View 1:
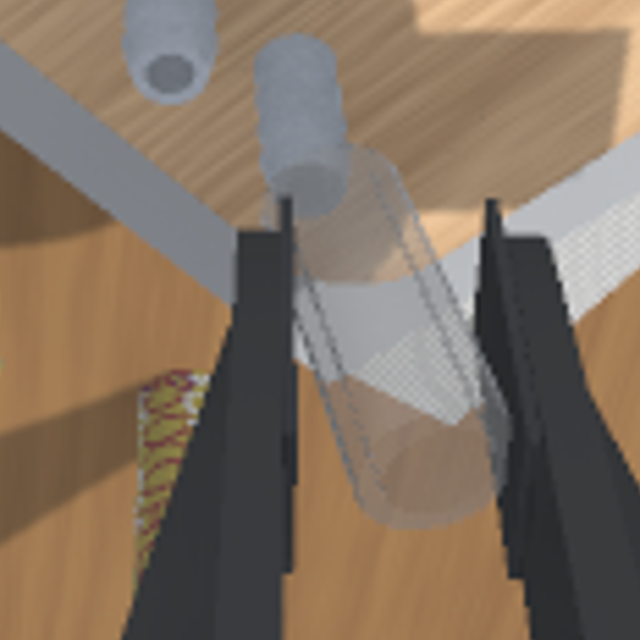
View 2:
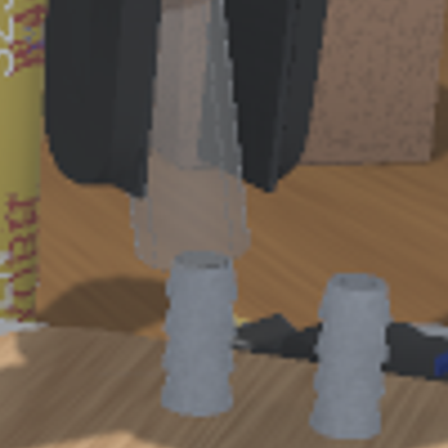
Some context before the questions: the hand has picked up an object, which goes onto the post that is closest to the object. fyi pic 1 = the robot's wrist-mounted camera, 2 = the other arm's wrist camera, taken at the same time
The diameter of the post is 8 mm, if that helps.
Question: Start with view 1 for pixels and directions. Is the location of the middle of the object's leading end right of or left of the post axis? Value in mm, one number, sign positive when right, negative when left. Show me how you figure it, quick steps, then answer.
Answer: Leading end at (329, 198), post at (309, 191)
Gap along the axis ≈ 1.4 mm
Pushed straight on, it lands at (328, 187)
Its miss has a component of 19.4 px right
Scale that way ≈ 11.82 px/mm
Offset = 19.4 / 11.82 = 1.6 mm
Final answer: +1.6

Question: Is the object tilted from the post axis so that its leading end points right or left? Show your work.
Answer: Leading end at (329, 198)
20 mm back along its center line: (404, 384)
If it were straight, that would be at (355, 389)
The difference has a component of 49.6 px right
At about 13.79 px/mm, that's 49.6 / 13.79 = 3.6 mm
Its tail end leans asin(3.6 / 20) = 10° that way, so its leading end points left
Final answer: left
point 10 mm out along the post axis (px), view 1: (319, 278)
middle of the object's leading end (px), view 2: (193, 250)
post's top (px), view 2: (203, 259)
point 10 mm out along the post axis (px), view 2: (207, 169)
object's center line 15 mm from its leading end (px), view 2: (176, 117)
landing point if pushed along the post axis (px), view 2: (192, 262)

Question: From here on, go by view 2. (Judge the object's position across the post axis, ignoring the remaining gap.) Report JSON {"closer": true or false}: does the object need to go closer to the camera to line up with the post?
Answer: {"closer": false}

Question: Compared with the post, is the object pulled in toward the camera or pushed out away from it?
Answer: Pulled in

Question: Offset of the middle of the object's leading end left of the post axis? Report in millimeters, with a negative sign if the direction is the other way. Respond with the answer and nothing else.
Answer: +1.1
